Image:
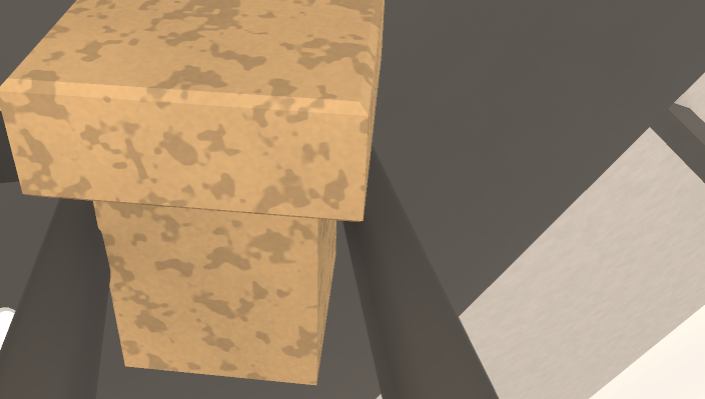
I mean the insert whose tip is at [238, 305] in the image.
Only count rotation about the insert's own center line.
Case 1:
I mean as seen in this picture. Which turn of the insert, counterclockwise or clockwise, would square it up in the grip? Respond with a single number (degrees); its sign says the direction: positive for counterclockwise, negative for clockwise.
13.6
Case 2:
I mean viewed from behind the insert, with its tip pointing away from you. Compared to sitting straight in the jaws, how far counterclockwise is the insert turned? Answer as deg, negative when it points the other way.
-13.6
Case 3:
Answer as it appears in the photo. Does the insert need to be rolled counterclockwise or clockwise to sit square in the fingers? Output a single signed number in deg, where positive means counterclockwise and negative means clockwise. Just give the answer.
13.6
